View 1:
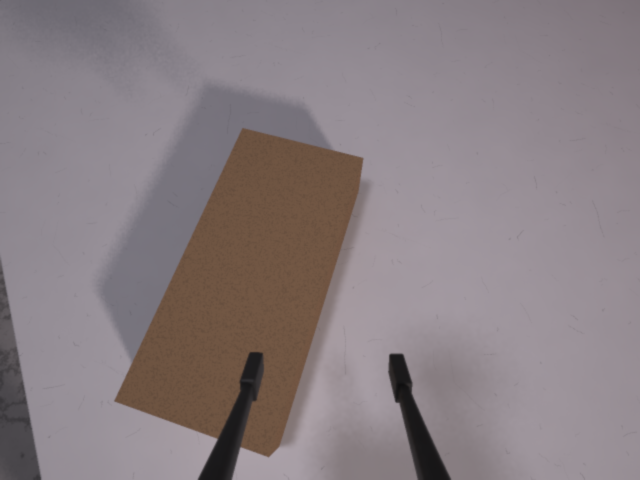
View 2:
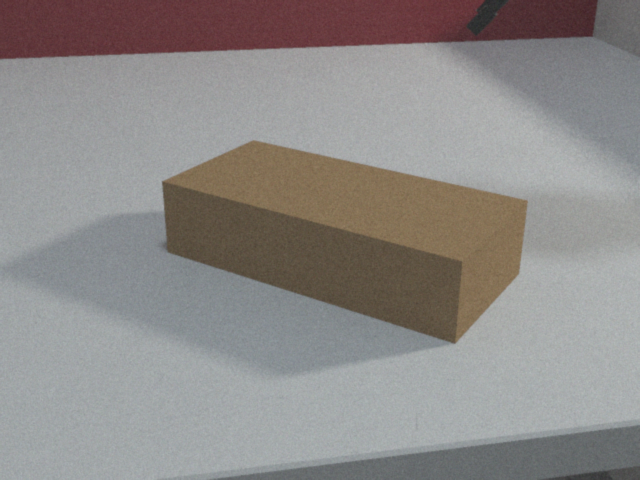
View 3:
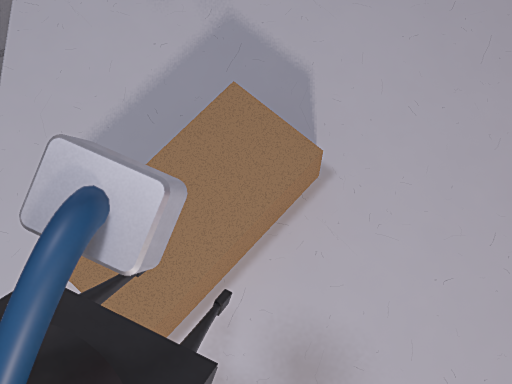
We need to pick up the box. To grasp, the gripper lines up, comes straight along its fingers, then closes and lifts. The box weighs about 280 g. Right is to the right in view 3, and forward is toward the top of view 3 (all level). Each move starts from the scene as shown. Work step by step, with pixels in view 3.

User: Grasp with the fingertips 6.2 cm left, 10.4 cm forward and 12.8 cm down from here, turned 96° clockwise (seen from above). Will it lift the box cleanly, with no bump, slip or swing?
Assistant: Open fingertips: [121, 218] and [153, 174]
Their height above the table: 2.6 cm
Way in: a finger hits the box at [104, 209].
Answer: No

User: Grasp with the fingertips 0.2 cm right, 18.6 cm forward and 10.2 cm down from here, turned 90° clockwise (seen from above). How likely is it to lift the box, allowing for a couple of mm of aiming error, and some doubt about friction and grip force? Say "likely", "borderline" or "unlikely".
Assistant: Open fingertips: [200, 118] and [225, 74]
Their height above the table: 5.1 cm
Way in: a finger hits the box at [193, 120].
Answer: unlikely
